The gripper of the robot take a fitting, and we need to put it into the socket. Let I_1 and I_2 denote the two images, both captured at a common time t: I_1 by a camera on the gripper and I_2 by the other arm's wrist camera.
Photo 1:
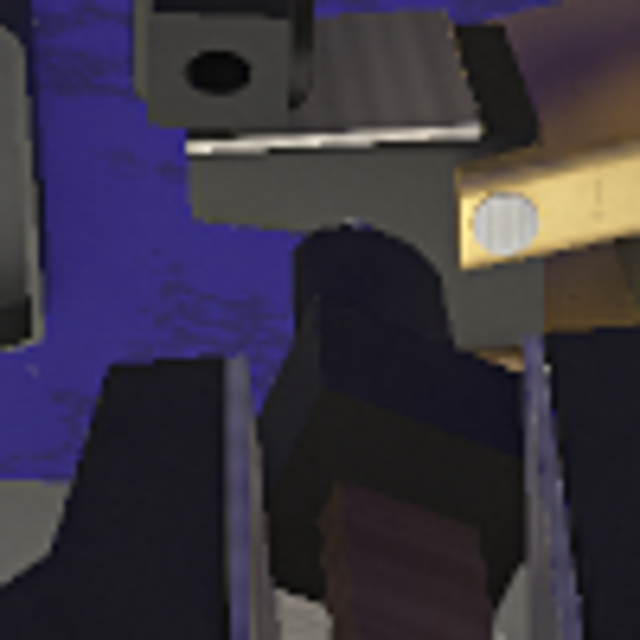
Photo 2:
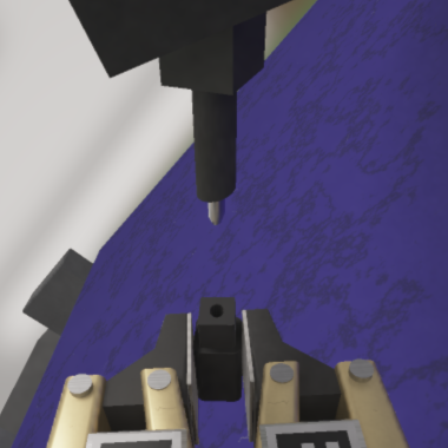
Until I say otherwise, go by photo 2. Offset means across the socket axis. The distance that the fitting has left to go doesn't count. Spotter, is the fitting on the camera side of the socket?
Yes
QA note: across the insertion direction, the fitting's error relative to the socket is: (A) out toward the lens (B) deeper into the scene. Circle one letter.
A
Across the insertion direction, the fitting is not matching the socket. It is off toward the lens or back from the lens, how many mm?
Toward the lens, 9 mm.
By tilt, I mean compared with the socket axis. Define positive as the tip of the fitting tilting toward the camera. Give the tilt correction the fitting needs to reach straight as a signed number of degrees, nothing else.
2
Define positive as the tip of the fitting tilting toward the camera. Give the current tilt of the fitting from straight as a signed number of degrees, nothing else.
-2
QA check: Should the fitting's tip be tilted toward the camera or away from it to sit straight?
The tip should be tilted 2° toward the camera.
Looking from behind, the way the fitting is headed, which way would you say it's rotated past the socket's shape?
Clockwise.
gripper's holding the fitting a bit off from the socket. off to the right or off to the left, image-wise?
to the right
